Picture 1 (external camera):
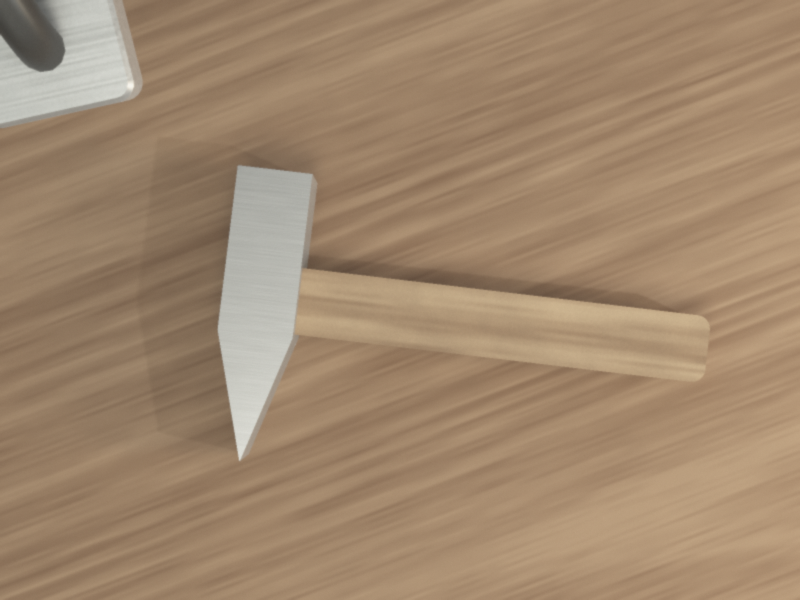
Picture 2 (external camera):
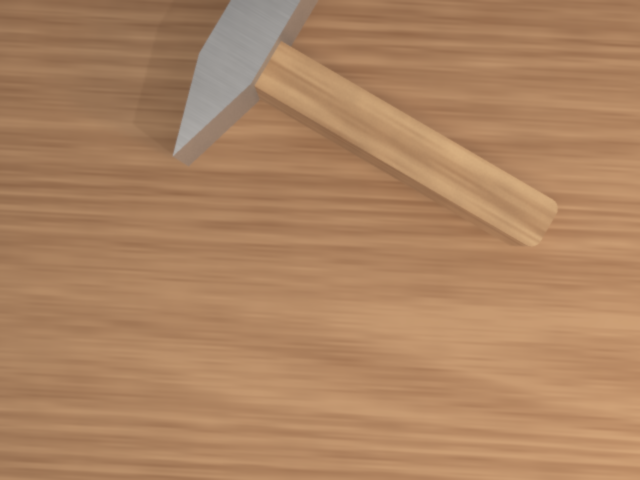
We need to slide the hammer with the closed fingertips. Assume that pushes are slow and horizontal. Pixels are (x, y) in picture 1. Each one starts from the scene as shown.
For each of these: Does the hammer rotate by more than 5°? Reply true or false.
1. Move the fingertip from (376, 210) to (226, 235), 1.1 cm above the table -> true
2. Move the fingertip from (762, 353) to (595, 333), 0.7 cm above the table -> false
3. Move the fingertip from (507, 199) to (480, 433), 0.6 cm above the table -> true
